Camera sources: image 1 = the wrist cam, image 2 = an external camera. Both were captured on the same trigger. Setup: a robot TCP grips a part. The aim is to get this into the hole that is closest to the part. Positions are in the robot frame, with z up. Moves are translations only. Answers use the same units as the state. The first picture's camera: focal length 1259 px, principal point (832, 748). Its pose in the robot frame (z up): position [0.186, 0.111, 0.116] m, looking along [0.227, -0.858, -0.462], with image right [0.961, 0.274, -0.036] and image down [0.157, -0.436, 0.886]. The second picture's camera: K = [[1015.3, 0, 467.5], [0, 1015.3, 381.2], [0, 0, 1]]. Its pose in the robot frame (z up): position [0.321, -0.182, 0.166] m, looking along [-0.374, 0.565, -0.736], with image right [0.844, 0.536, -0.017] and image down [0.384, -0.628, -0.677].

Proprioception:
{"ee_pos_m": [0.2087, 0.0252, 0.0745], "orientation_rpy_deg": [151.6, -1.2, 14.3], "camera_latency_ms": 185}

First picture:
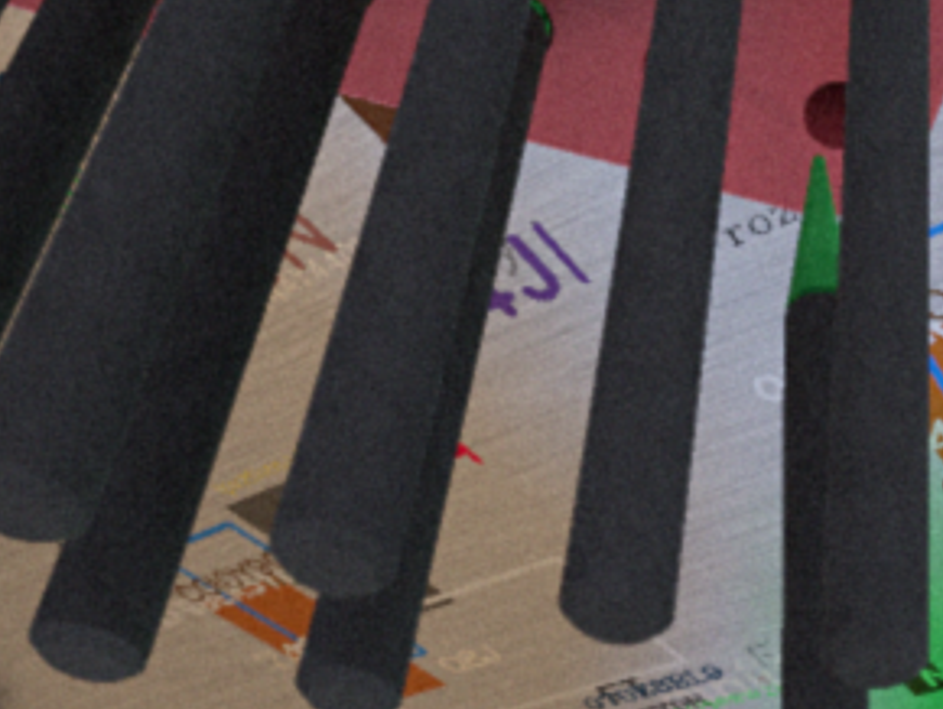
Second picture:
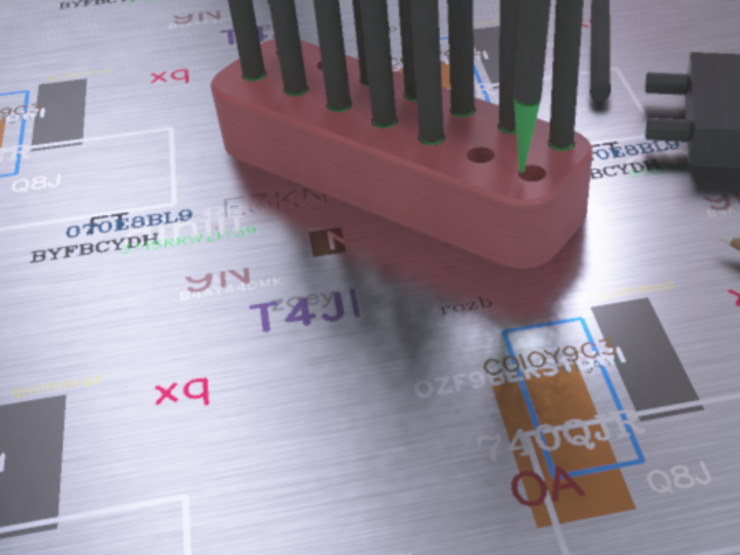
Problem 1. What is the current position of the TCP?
[0.2087, 0.0252, 0.0745]
